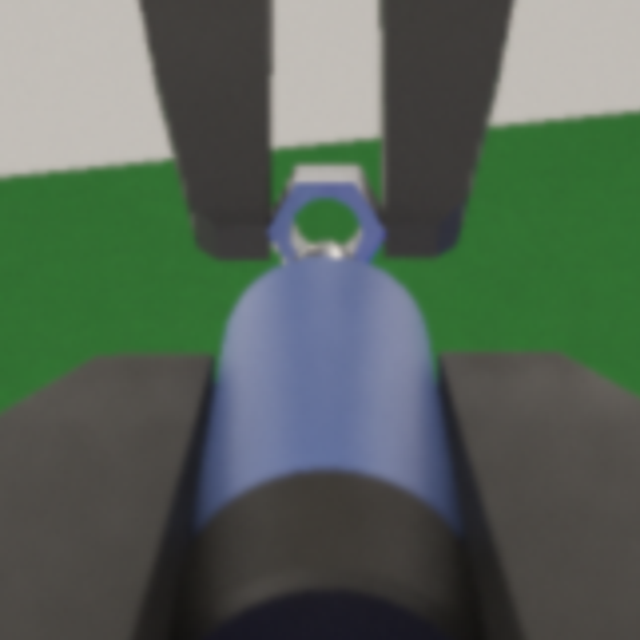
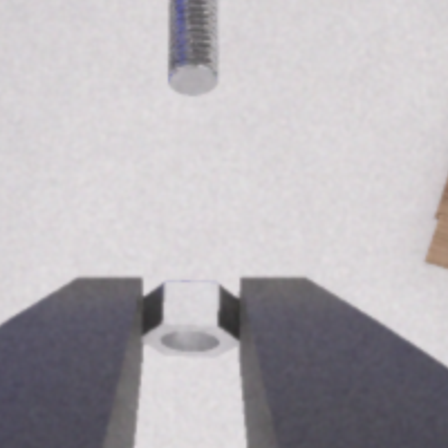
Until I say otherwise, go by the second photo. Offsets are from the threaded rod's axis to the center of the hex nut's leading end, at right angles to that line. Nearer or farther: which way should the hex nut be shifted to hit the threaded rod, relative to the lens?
Nearer

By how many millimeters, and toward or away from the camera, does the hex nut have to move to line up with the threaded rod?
2.7 mm toward the camera.

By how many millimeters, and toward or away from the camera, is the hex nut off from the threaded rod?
2.7 mm away from the camera.
